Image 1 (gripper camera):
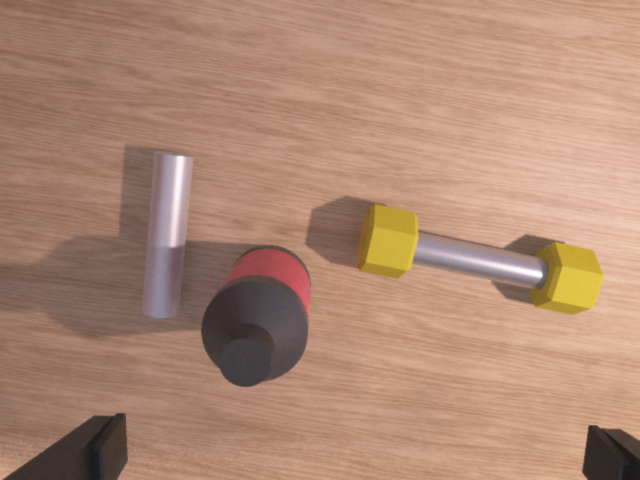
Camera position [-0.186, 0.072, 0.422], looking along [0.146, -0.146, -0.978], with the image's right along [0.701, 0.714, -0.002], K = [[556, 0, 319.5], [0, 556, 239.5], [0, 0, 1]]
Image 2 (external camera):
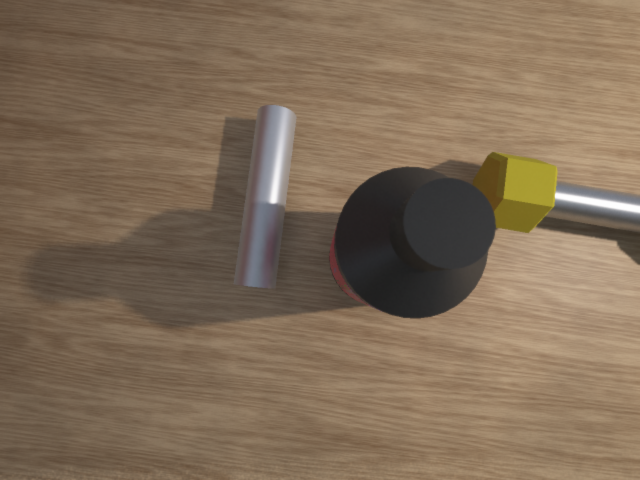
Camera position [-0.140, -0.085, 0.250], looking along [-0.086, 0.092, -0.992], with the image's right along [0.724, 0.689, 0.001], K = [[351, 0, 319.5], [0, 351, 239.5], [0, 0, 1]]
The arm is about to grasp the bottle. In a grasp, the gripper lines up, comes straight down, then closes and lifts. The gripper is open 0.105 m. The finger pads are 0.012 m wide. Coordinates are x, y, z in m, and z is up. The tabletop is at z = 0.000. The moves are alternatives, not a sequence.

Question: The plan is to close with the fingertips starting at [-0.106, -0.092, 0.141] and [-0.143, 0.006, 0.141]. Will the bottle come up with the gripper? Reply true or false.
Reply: true

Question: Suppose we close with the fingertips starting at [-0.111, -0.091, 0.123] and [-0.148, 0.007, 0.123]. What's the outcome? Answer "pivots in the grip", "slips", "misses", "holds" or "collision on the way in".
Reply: holds

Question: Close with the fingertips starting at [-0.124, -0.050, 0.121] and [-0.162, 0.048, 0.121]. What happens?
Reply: A finger hits the bottle on the way in.

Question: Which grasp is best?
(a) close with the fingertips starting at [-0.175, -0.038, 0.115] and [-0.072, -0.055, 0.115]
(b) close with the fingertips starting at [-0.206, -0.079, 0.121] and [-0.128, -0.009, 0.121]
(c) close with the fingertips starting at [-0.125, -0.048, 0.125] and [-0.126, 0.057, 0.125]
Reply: (a)

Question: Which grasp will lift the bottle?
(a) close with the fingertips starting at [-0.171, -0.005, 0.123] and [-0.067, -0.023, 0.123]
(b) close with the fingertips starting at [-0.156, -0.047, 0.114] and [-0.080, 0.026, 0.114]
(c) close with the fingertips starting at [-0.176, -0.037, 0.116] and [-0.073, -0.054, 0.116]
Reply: (c)
